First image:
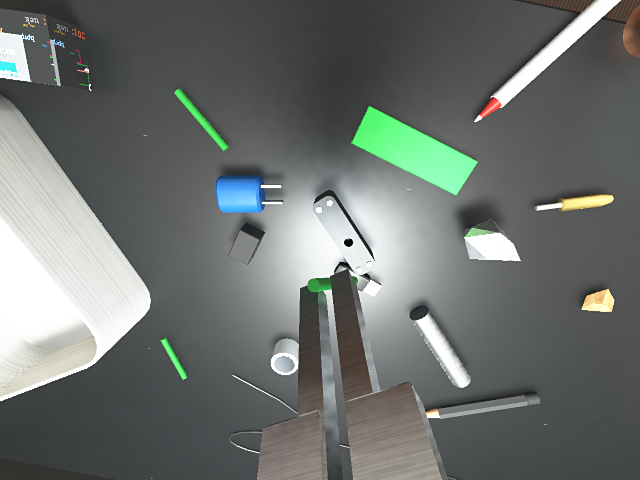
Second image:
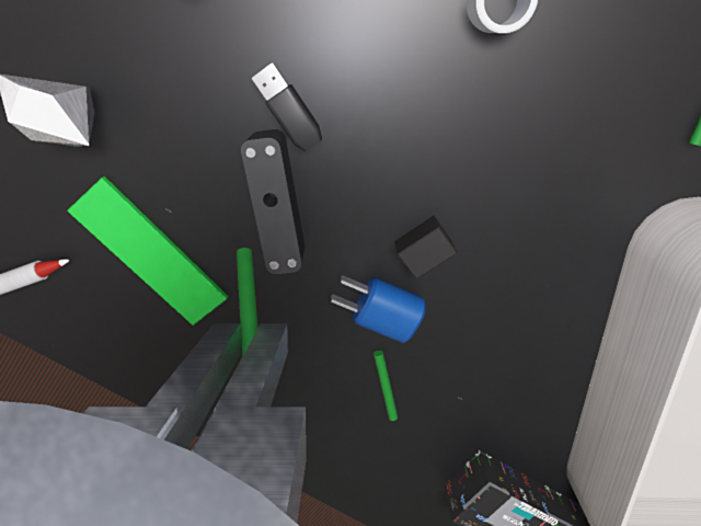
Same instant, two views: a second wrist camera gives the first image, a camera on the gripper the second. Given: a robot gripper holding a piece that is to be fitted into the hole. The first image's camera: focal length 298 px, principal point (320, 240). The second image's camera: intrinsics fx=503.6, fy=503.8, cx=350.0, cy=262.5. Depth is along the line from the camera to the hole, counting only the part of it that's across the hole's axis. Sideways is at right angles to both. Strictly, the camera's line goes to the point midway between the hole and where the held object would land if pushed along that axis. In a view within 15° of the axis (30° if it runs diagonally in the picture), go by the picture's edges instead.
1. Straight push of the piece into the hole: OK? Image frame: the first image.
No. Swing the piece's tail end 19° right and 28° away from the camera, pivoting on its tip. Then push it straight in.

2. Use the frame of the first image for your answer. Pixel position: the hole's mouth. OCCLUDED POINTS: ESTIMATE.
(348, 242)

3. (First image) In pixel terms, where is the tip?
(353, 281)

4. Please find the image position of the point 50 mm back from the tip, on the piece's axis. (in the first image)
(313, 285)

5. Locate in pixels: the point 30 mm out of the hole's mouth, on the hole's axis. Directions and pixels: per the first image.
(350, 258)

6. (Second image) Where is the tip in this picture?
(244, 252)

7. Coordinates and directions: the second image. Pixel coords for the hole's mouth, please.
(270, 200)

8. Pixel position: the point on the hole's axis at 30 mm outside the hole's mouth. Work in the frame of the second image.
(260, 221)

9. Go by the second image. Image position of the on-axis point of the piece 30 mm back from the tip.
(249, 325)

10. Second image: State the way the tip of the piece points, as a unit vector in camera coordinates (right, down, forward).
[-0.17, -0.83, 0.54]

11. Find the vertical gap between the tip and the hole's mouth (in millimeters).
62 mm

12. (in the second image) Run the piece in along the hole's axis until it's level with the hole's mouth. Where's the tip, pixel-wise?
(269, 200)

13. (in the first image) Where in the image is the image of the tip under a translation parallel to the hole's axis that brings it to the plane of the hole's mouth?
(349, 241)

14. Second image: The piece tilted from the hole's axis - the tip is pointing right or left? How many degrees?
Left, 23°
